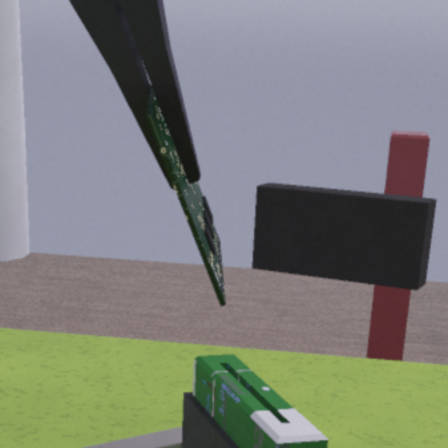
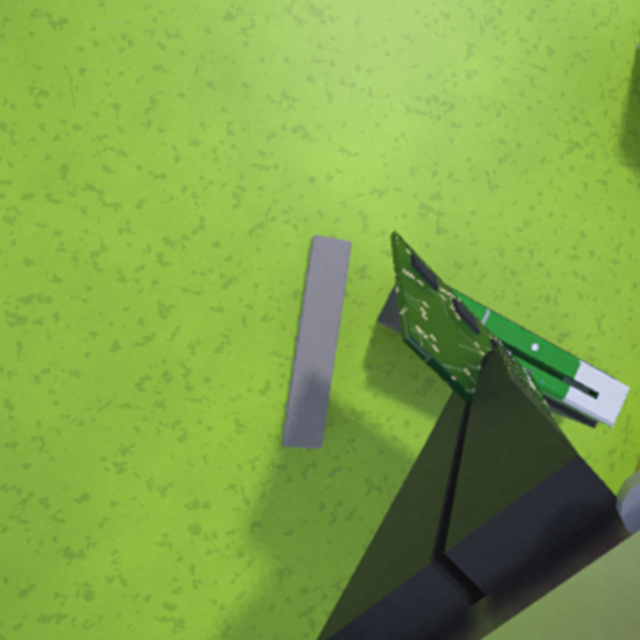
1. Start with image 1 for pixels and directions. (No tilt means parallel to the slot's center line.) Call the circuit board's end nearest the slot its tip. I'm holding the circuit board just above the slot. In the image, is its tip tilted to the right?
Yes
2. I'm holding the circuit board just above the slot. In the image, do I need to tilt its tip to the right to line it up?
No
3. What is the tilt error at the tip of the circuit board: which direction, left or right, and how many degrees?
Right, 23°
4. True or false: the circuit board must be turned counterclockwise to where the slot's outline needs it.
True
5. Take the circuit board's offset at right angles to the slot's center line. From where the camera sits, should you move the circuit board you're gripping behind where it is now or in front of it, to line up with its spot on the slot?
In front
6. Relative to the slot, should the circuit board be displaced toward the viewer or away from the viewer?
Toward the viewer
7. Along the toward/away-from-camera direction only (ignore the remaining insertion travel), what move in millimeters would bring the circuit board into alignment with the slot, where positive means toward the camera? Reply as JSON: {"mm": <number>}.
{"mm": 32}
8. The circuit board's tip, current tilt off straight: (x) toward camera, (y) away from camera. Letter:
y
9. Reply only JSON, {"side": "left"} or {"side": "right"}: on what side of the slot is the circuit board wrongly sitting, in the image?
{"side": "left"}
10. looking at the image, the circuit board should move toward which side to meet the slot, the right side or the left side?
the right side
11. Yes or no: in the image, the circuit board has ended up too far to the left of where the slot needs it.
Yes
